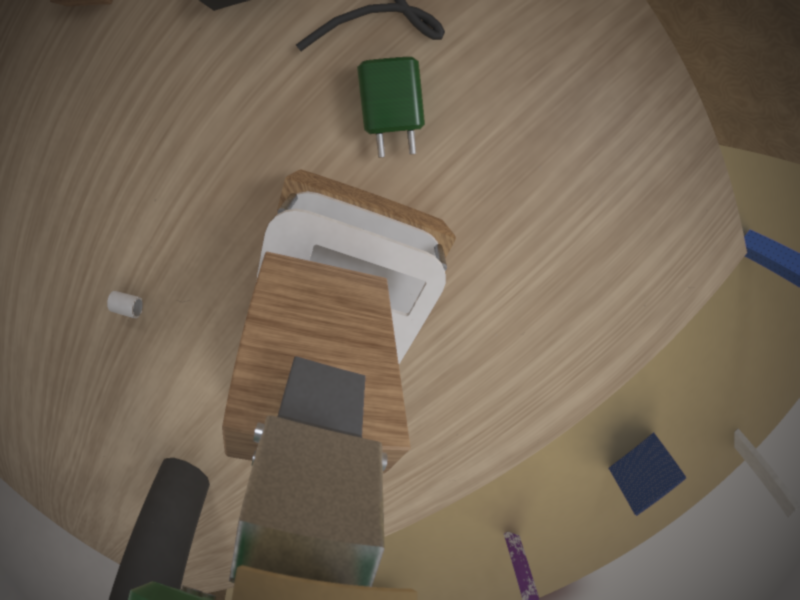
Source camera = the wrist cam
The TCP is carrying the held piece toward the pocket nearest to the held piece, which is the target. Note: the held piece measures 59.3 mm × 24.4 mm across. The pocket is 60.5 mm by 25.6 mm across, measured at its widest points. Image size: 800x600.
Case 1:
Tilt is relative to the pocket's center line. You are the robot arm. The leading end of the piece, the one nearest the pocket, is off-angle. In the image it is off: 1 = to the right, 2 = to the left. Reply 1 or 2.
2
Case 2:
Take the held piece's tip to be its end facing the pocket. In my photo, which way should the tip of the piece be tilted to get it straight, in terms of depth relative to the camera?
Away from the camera
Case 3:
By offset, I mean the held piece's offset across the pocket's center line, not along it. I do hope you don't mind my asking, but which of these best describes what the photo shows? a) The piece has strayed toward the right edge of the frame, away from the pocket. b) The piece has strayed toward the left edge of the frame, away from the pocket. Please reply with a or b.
b
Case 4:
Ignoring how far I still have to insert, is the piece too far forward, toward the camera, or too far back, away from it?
It's too far forward.
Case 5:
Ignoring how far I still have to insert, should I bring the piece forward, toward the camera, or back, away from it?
I should bring it back.
